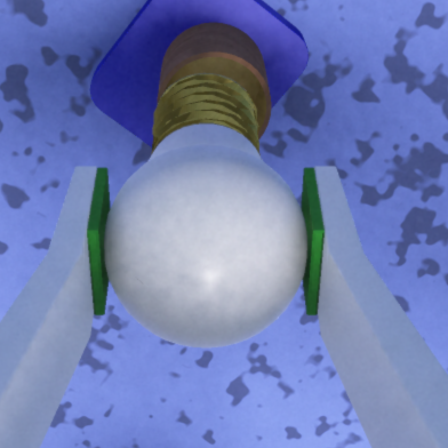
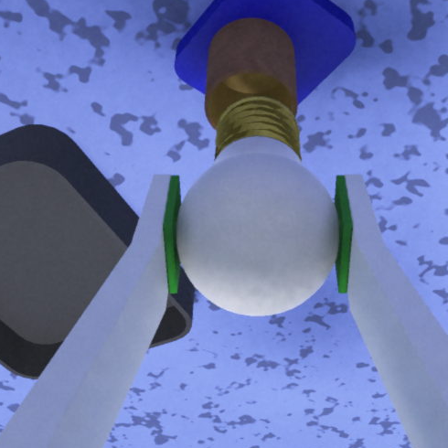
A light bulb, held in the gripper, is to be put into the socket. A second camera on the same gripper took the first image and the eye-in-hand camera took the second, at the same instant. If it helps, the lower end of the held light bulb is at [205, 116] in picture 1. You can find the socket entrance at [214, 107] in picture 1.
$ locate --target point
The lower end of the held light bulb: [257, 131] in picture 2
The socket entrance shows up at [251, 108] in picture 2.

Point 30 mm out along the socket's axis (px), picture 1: [215, 151]
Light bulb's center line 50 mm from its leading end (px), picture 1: [205, 236]
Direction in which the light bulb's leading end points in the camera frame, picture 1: [0.00, -0.58, 0.81]
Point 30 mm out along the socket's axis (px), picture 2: [250, 171]
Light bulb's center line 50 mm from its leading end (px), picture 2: [257, 226]
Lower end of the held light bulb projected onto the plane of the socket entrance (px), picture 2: [257, 111]
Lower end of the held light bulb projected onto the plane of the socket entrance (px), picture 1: [205, 103]
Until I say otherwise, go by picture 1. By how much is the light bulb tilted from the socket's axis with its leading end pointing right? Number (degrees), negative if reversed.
0
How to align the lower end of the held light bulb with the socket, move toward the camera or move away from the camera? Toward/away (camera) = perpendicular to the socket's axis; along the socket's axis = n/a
Away
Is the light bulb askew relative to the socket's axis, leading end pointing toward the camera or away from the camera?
Toward
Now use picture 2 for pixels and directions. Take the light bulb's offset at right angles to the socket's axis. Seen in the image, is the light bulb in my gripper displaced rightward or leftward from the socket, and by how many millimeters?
Rightward, 2 mm
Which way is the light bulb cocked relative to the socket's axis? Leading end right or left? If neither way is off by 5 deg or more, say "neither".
neither
